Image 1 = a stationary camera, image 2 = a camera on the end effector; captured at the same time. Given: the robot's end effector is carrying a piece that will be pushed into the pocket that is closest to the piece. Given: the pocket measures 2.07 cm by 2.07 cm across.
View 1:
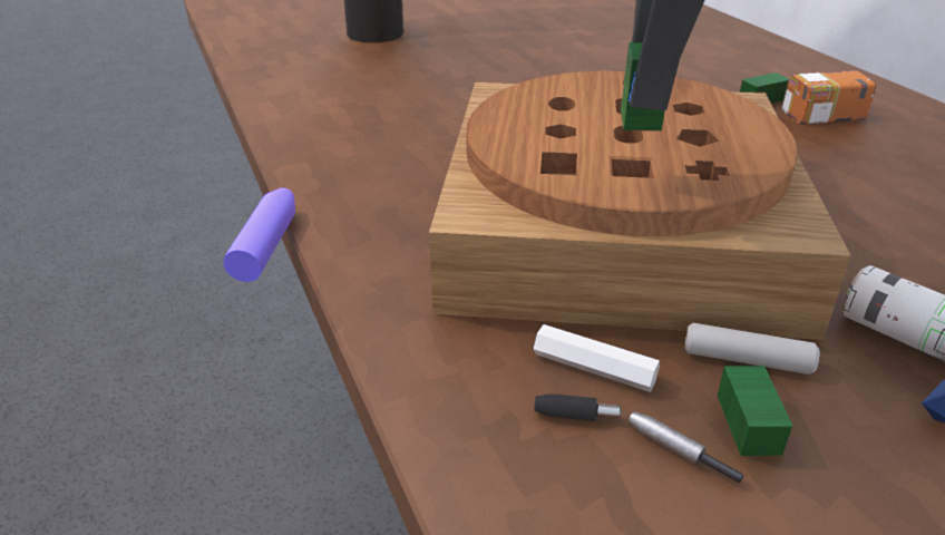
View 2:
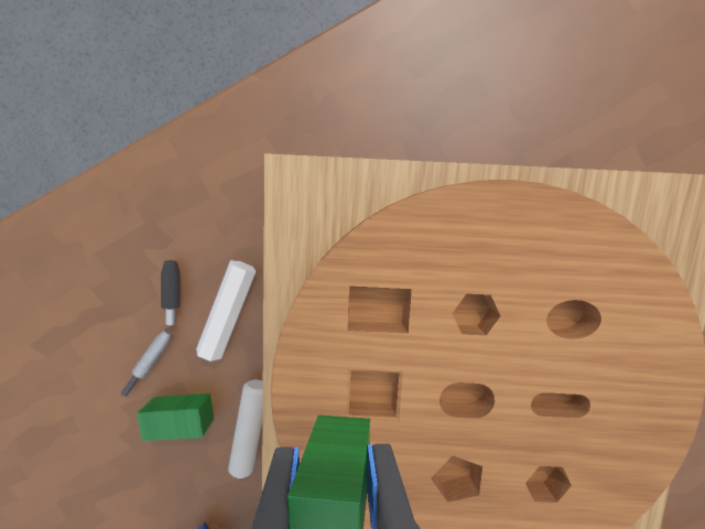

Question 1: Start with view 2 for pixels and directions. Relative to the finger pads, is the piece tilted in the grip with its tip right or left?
Right
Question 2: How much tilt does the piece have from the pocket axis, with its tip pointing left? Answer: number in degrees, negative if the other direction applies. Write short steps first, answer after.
Tip at [344, 440]
30 mm back along its center line: [328, 510]
If it were straight, that would be at [340, 512]
The difference has a component of 11.8 px left
At about 3.76 px/mm, that's 11.8 / 3.76 = 3.1 mm
Its rear end leans asin(3.1 / 30) = 6° that way, so its tip points right
Final answer: -6
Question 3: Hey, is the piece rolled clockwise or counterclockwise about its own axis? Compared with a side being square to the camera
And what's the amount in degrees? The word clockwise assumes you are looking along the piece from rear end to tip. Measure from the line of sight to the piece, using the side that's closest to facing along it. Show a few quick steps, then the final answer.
Across its tip, its midline runs from [318, 438] to [370, 442]
Square to the camera, that would run from [319, 433] to [369, 446]
So it's rolled about 12° counterclockwise
Final answer: Counterclockwise, 12°
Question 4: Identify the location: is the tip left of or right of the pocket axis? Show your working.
Tip at [344, 440], pocket at [373, 395]
Gap along the axis ≈ 30.6 mm
Pushed straight in, it lands at [346, 394]
Its miss has a component of 27.0 px left
Scale that way ≈ 2.33 px/mm
Offset = 27.0 / 2.33 = 11.6 mm
Final answer: Left
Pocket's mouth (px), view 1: [632, 166]
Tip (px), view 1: [640, 121]
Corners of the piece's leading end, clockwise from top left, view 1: [620, 111], [657, 112], [661, 131], [623, 130]
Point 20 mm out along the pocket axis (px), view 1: [636, 131]
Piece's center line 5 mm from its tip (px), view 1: [641, 112]
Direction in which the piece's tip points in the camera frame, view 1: [0.02, 0.76, 0.65]
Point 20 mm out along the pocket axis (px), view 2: [376, 423]
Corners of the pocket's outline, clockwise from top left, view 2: [350, 371], [399, 374], [396, 419], [348, 416]
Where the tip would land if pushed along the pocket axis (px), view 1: [633, 177]
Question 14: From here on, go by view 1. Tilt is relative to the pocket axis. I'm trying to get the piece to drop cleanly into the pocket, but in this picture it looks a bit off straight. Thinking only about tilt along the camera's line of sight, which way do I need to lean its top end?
Away from the camera
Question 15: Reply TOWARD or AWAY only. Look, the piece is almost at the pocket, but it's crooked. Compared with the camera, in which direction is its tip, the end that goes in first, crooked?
AWAY
